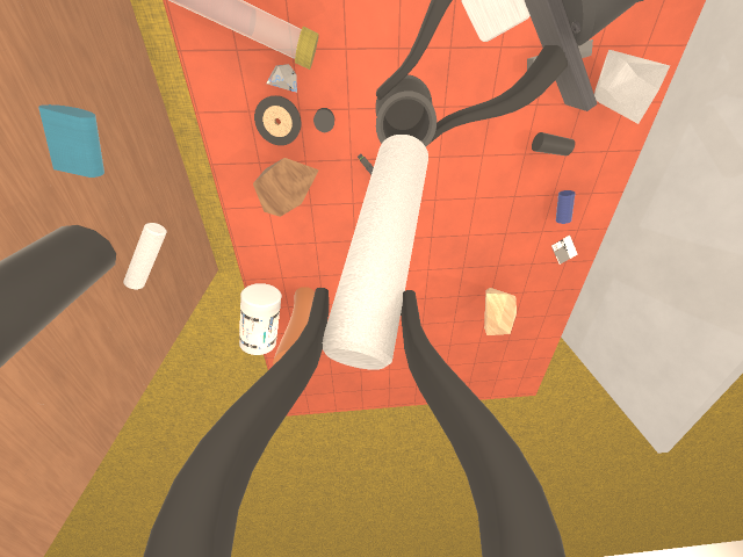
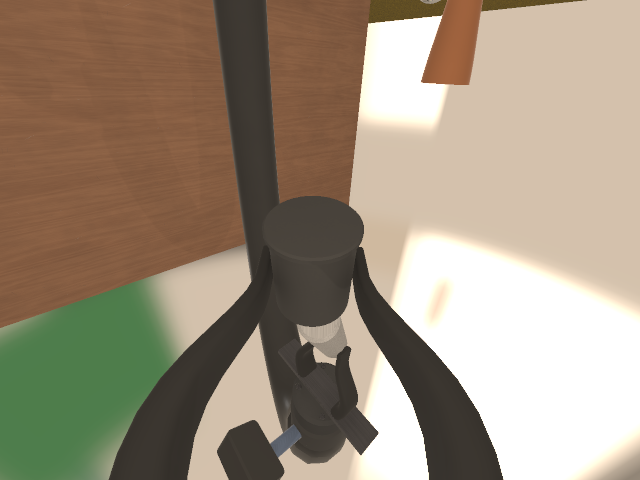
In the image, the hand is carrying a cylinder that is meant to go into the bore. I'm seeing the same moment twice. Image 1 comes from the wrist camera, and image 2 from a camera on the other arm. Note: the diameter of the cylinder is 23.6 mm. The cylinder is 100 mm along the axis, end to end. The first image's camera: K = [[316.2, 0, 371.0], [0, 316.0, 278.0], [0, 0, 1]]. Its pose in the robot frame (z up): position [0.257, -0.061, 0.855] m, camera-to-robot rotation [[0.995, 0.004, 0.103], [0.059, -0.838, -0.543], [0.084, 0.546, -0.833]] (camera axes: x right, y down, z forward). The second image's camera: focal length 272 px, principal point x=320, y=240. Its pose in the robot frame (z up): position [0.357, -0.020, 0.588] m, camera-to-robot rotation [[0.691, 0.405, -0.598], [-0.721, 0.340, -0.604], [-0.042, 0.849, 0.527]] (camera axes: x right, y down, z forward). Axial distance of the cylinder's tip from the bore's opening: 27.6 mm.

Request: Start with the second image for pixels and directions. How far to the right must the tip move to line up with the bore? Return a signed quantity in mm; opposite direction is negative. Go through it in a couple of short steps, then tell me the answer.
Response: Tip at x=317, y=318, bore at x=312, y=294
Gap along the axis ≈ 27.6 mm
Pushed straight in, it lands at x=319, y=285
Its miss has a component of 6.3 px to the right
Scale that way ≈ 2.22 px/mm
Offset = 6.3 / 2.22 = 2.8 mm
Answer: -2.8
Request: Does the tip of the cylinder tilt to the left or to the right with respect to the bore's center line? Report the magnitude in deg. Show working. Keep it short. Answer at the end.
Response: Tip at x=317, y=318
50 mm back along its center line: x=327, y=333
If it were straight, that would be at x=316, y=360
The difference has a component of 10.9 px to the right
At about 1.5 px/mm, that's 10.9 / 1.5 = 7.3 mm
Its rear end leans asin(7.3 / 50) = 8° that way, so its tip points to the left
Answer: Left, 8°
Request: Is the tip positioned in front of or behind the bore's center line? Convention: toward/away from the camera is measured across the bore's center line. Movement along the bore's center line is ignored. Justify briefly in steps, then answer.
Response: The second image: tip at x=317, y=318, bore at x=312, y=294
The first image: tip at x=403, y=154, bore at x=406, y=125
Let g be the gap along the axis, d the offset away from the second image's camera, and s the offset to the right in the second image
s ≈ 2.8 mm
In the second image it looks 12.7 mm out along the axis: 0.59 g - 0.8 d + 0.02 s = 12.7
In the first image it looks -2.9 mm across the axis (right is positive): -0.88 d + 0.47 s = -2.9
Solving: g = 27.9 mm, d = 4.8 mm
Answer: Behind
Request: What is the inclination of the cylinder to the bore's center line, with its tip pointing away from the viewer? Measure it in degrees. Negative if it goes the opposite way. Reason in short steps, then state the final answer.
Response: Tip at x=317, y=318
50 mm back along its center line: x=327, y=333
If it were straight, that would be at x=316, y=360
The difference has a component of 24.7 px away from the viewer
At about 1.44 px/mm, that's 24.7 / 1.44 = 17.2 mm
Its rear end leans asin(17.2 / 50) = 20° that way, so its tip points toward the viewer
Answer: -20
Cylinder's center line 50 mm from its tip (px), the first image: x=384, y=237
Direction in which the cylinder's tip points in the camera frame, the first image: [0.21, -0.85, 0.48]
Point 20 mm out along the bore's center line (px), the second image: x=312, y=318
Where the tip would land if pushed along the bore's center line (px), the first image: x=402, y=136
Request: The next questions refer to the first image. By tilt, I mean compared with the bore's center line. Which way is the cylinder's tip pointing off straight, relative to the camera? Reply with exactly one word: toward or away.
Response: toward
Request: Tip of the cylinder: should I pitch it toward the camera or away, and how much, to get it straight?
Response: Away, 18°
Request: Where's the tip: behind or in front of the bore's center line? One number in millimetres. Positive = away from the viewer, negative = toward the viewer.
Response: +4.8
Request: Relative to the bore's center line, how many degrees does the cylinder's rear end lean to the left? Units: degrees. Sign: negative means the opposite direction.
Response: +13
